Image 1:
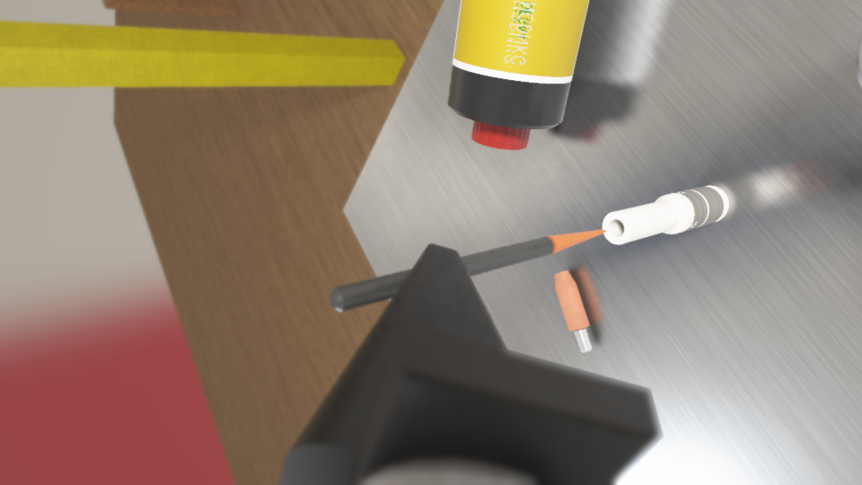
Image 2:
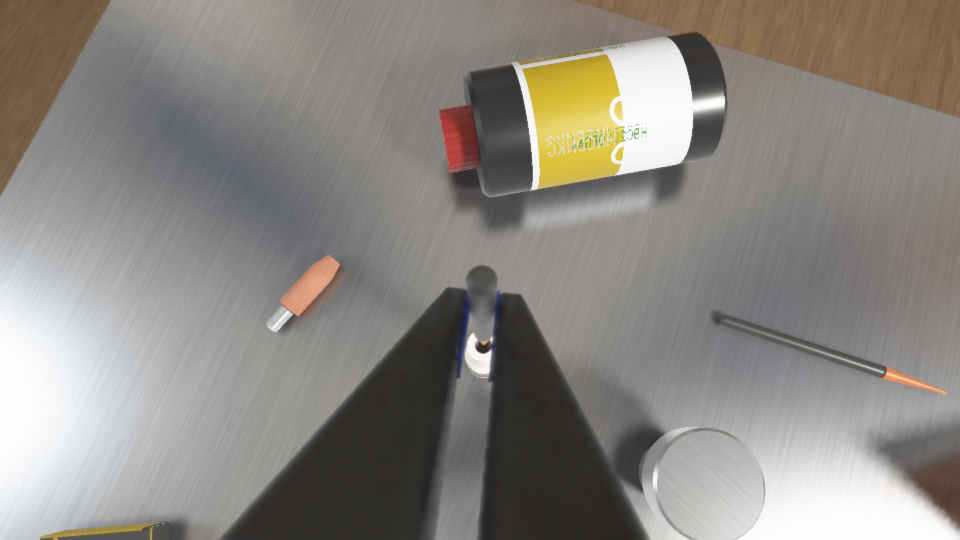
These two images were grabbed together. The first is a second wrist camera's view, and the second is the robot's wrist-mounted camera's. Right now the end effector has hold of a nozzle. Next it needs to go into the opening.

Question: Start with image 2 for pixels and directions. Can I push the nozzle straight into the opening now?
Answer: Yes. It's lined up and straight, so guide it straight in.
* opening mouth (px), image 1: (616, 228)
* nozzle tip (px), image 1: (604, 231)
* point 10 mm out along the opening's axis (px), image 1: (596, 233)
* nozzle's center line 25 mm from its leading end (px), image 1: (549, 245)
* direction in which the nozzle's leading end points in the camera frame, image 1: [0.79, -0.17, 0.59]
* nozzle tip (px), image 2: (483, 343)
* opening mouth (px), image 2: (483, 345)
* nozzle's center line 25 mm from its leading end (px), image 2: (483, 332)
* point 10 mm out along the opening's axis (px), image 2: (483, 341)
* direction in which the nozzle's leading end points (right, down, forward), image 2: [0.01, 0.23, 0.97]
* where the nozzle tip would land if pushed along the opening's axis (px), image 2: (483, 345)
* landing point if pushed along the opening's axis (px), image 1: (616, 227)
